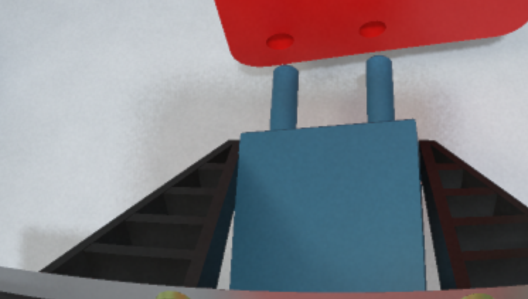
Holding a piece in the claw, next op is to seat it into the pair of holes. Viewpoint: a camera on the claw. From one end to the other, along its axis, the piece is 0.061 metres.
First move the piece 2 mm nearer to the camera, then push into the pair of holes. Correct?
No. Tilt the piece's back end 9° to the right, pivoting on its leading end. Twist it 11° clockwise, as seen from its back end. Then make that move, and push it straight in.

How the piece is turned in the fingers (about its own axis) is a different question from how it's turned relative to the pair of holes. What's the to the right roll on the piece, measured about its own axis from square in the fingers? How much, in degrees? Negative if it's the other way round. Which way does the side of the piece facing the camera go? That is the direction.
-11

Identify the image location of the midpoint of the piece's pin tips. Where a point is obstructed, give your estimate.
(331, 65)

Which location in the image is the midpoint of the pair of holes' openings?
(326, 35)

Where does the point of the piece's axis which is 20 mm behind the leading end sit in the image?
(330, 157)

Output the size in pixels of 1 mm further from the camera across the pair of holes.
2.8

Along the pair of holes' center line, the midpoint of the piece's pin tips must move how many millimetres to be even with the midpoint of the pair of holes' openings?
6 mm

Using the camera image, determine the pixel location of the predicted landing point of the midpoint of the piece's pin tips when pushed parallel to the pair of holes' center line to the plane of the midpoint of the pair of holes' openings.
(327, 41)
